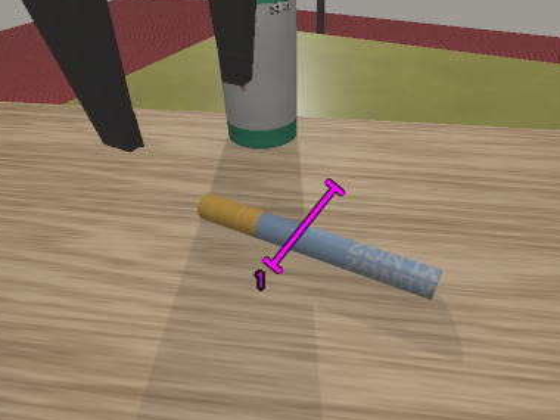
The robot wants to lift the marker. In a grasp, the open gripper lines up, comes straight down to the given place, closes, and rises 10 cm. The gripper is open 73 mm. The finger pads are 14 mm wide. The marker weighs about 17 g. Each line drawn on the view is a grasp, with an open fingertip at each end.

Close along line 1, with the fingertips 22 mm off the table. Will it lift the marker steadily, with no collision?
No.
